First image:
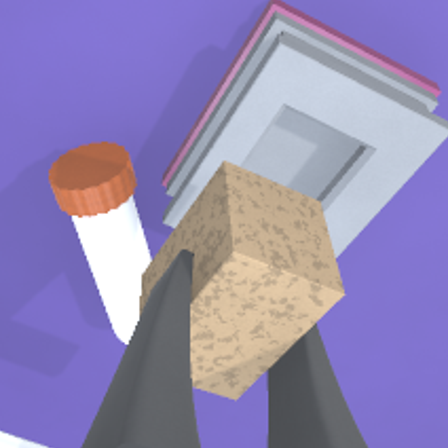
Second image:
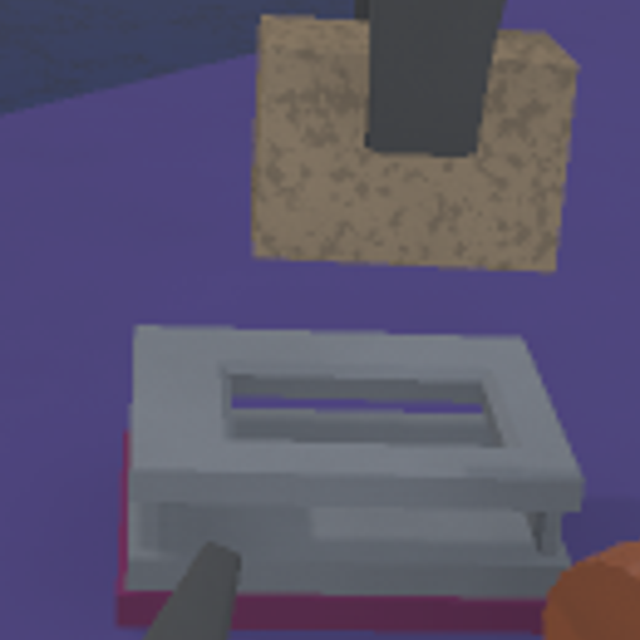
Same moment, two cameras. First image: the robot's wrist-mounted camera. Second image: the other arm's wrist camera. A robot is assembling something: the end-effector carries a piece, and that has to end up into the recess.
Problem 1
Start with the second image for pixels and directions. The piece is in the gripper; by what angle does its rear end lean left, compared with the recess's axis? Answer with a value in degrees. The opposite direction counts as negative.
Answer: 0

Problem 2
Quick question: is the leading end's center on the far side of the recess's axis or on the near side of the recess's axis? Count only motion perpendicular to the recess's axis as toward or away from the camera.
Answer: near side

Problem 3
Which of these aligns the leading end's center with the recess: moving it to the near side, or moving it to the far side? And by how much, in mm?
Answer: 21 mm to the far side

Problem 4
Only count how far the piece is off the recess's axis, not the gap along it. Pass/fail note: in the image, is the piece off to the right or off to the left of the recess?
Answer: Off to the right

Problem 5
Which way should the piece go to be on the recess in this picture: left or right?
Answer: left

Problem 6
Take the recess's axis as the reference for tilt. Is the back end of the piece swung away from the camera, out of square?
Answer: Yes

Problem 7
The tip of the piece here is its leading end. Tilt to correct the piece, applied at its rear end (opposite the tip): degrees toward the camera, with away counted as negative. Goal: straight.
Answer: 5°

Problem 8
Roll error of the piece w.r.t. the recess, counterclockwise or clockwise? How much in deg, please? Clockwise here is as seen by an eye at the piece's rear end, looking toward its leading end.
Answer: 2° clockwise
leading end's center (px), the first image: (226, 239)
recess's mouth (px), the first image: (285, 185)
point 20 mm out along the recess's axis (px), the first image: (290, 226)
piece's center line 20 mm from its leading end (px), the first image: (231, 296)
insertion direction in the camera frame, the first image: [0.07, -0.60, 0.79]
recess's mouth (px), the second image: (365, 402)
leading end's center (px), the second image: (396, 240)
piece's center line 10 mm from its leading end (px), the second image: (401, 178)
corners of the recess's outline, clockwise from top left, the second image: (230, 364), (483, 372), (509, 442), (235, 435)
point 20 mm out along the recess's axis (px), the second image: (374, 296)
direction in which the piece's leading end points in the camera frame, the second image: [-0.07, 0.93, 0.36]
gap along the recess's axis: 38 mm
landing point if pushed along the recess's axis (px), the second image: (377, 456)
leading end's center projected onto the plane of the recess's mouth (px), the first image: (226, 159)
